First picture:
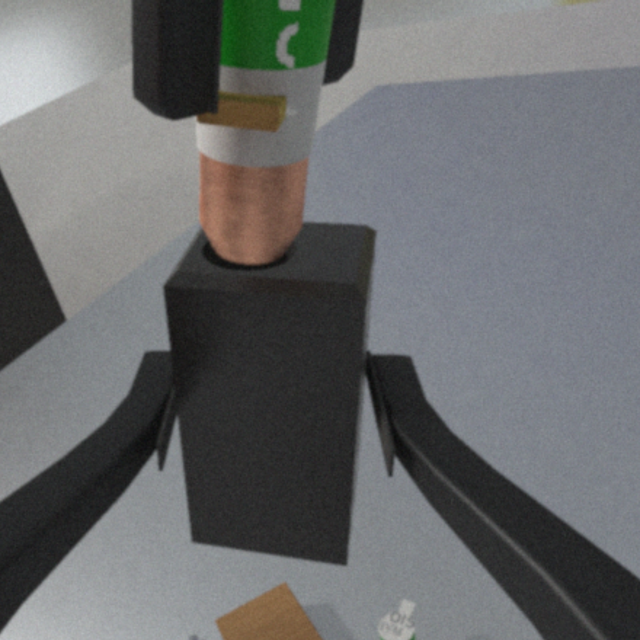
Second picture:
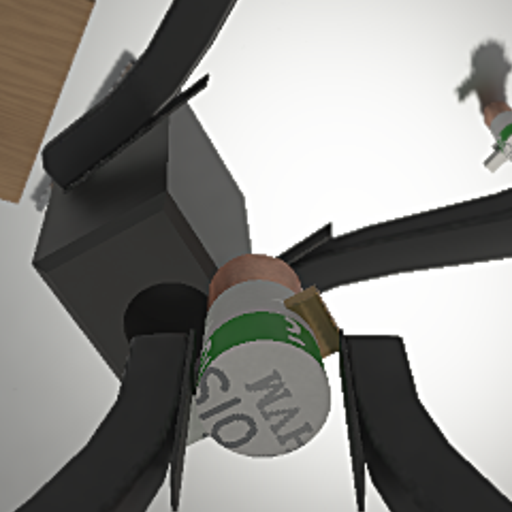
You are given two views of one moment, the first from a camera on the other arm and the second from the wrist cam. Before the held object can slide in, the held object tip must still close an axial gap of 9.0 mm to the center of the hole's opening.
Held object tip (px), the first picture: (249, 246)
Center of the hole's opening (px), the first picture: (249, 248)
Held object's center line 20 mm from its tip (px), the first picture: (256, 104)
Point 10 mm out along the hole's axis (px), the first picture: (247, 193)
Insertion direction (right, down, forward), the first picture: [0.04, 0.83, 0.56]
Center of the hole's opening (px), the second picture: (171, 324)
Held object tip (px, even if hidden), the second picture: (254, 285)
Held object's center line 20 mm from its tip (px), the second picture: (259, 344)
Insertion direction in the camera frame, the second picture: [-0.03, -0.51, 0.86]
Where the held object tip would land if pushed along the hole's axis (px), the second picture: (251, 259)
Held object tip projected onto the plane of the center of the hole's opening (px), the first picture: (251, 301)
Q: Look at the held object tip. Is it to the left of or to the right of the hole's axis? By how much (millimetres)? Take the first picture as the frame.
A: Right, 0.1 mm
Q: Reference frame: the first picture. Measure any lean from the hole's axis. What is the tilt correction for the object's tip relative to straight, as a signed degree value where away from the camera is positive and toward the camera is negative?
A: -2°
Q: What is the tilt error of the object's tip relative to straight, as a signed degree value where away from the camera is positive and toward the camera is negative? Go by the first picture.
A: +2°
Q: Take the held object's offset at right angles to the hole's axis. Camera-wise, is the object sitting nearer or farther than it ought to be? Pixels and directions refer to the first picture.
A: nearer
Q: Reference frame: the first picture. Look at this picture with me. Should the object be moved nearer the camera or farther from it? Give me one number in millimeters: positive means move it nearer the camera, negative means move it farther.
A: -18.1 mm
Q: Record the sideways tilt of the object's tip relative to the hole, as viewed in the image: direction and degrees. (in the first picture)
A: Left, 4°
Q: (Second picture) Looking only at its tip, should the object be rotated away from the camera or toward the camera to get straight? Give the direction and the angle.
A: Toward the camera, 4°
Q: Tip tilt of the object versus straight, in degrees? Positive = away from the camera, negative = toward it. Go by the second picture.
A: +4°
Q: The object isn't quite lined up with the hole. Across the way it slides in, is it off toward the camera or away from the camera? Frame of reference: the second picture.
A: toward
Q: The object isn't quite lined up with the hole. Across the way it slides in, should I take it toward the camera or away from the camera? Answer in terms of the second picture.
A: away
